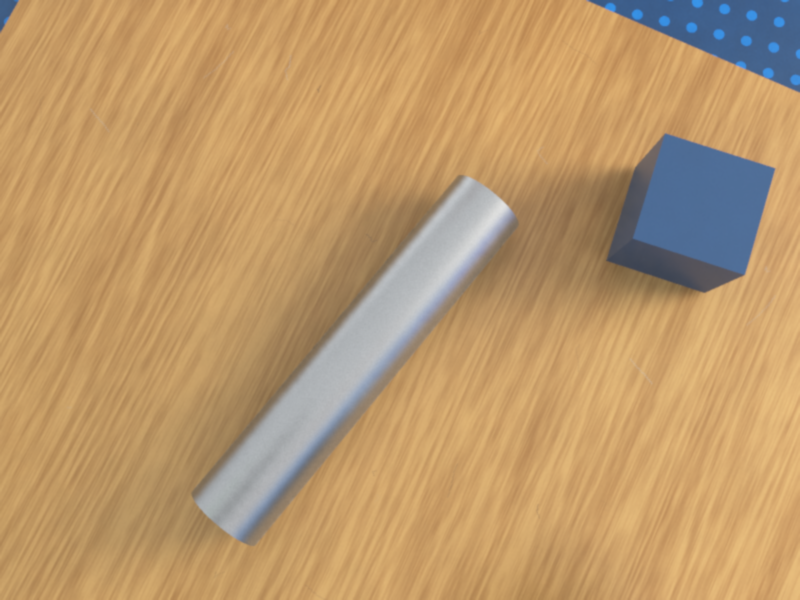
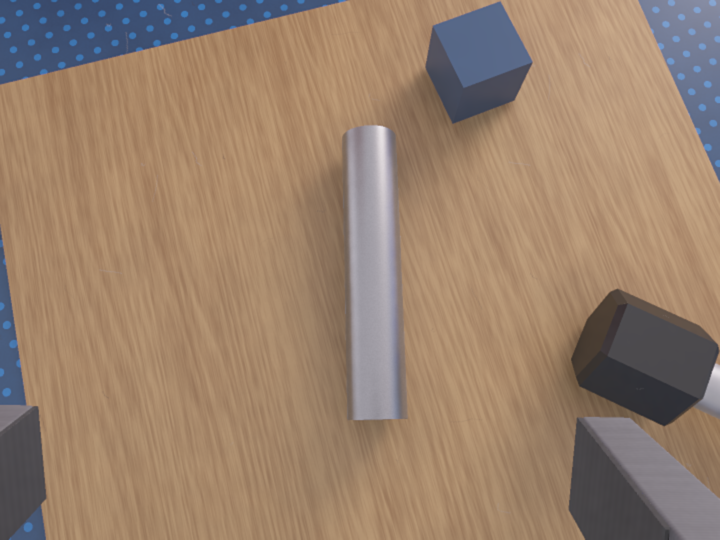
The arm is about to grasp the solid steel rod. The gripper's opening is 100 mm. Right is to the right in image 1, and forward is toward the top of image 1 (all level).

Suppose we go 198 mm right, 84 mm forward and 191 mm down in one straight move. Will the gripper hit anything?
No.
